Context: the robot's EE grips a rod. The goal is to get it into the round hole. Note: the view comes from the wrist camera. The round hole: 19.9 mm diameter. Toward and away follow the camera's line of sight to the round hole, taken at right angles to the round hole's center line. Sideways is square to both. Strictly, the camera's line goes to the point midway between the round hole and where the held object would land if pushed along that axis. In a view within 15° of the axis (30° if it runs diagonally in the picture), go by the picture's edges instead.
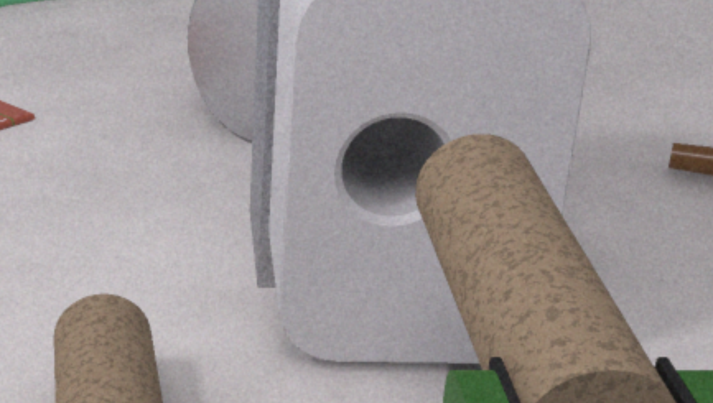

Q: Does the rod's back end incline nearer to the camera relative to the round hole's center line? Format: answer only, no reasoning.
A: no

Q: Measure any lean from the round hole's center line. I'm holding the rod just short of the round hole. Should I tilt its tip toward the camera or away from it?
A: Away from the camera.

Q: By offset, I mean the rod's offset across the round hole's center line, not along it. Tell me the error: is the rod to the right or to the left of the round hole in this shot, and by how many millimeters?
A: To the right, 11.0 millimeters

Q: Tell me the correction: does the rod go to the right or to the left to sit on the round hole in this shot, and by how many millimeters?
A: To the left, 11.0 millimeters

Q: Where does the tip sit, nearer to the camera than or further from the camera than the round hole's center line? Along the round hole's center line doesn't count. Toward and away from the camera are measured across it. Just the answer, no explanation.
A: nearer

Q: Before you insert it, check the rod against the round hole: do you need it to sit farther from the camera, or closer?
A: Farther
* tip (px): (474, 187)
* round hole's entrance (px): (395, 170)
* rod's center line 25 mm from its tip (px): (511, 262)
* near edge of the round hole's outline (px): (375, 125)
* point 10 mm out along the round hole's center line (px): (404, 192)
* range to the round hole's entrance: 24.1 cm
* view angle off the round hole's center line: 24°
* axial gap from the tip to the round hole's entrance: 27.0 mm
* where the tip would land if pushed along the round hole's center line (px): (444, 129)
